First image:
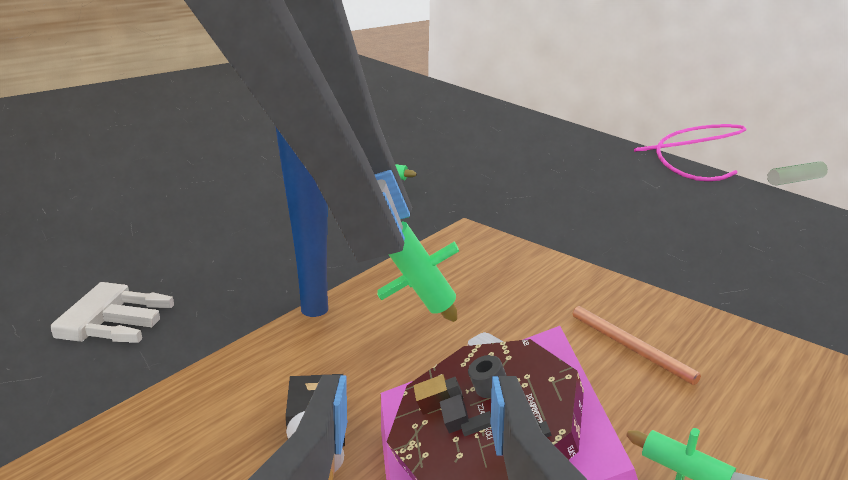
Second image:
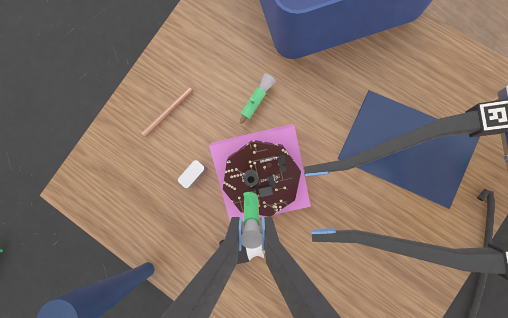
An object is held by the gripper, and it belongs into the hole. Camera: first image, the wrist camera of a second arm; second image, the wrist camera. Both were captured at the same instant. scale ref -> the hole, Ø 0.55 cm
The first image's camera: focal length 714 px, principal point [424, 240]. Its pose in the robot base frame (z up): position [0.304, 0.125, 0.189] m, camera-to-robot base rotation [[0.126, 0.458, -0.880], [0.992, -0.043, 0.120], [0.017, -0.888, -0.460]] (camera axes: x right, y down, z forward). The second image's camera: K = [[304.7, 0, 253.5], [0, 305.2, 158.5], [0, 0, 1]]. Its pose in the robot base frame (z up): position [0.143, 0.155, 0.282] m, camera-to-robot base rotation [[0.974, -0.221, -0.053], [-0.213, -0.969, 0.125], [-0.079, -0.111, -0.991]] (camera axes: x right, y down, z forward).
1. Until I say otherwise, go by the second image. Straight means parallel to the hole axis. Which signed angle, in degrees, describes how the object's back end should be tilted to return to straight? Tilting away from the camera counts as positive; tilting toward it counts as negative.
-11°

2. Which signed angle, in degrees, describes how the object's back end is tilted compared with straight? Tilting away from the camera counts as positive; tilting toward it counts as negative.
+11°

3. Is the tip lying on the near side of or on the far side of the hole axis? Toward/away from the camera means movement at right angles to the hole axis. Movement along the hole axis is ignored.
far side

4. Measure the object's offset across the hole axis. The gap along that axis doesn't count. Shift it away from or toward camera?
Toward

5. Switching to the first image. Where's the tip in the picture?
[454, 319]

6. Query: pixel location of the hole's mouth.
[484, 366]

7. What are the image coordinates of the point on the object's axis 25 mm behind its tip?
[412, 259]

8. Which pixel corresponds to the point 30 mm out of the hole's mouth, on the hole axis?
[453, 293]

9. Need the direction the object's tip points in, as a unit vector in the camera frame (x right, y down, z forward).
[0.51, 0.74, 0.43]

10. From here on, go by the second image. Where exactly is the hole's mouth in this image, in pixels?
[250, 179]

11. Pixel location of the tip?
[250, 192]

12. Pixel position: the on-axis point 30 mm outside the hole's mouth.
[250, 193]

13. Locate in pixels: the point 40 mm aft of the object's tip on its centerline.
[251, 228]

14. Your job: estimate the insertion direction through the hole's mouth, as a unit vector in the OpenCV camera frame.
[0.00, -0.25, 0.97]

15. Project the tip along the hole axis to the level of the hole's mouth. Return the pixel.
[251, 183]

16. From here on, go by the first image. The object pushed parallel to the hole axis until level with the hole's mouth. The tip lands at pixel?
[475, 368]
